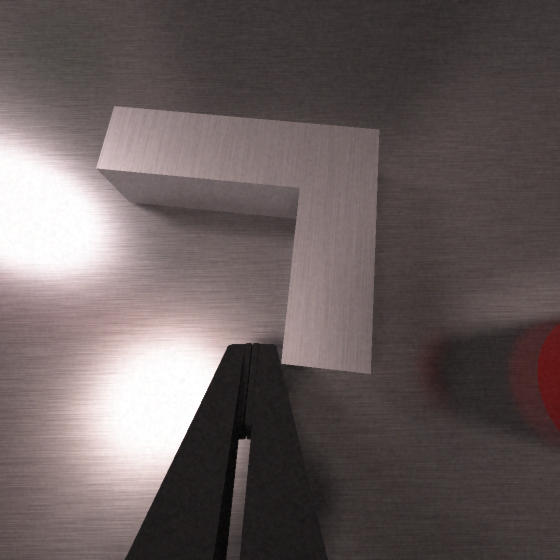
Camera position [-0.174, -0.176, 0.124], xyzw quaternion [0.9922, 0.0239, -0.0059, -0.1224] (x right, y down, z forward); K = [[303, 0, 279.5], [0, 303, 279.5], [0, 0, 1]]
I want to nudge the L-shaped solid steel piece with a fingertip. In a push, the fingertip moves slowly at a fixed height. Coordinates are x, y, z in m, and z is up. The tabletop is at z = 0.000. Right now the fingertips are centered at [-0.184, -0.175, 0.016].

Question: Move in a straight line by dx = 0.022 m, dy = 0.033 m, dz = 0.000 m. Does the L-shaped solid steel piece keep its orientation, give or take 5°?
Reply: No.

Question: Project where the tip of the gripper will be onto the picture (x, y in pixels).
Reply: [317, 263]

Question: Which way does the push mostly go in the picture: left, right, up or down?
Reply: up
